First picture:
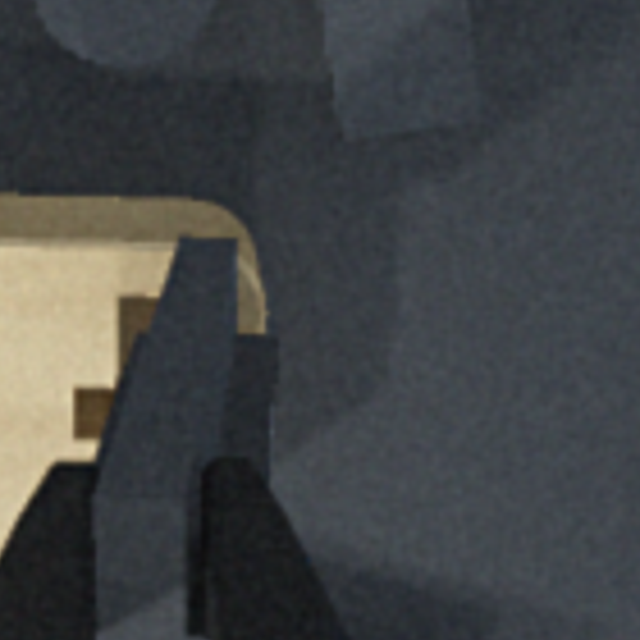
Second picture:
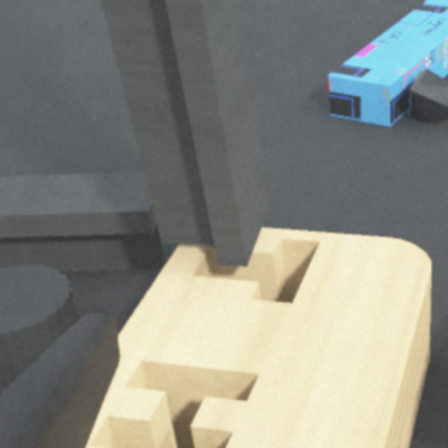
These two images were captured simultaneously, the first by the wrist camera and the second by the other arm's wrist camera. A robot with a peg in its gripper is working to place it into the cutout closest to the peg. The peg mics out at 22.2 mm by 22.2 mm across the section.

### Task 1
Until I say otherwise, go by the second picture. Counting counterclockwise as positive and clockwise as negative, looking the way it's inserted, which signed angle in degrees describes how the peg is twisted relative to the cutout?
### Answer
2.4°

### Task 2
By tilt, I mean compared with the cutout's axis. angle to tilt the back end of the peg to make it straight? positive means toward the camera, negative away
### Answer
-6.2°

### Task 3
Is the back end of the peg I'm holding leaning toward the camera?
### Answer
Yes.

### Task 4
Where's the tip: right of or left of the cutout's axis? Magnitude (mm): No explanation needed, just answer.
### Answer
Left, 8.1 mm

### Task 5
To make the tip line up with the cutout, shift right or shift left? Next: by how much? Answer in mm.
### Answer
Right, 8.1 mm

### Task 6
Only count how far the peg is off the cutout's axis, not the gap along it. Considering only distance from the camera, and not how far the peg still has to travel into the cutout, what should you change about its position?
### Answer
Move it closer to the camera
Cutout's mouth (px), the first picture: (152, 370)
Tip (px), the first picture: (208, 305)
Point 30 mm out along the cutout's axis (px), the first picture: (153, 449)
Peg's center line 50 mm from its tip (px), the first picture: (177, 438)
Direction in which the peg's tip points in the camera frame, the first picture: [0.12, -0.45, 0.89]
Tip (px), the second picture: (212, 233)
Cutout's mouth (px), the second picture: (253, 266)
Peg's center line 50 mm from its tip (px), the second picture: (171, 29)
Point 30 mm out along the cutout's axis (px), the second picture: (238, 143)
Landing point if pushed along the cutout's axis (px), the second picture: (214, 243)
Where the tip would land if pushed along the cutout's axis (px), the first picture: (207, 300)

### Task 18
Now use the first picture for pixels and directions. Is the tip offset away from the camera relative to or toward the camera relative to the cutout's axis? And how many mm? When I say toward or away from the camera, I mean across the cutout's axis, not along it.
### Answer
Toward, 11.2 mm
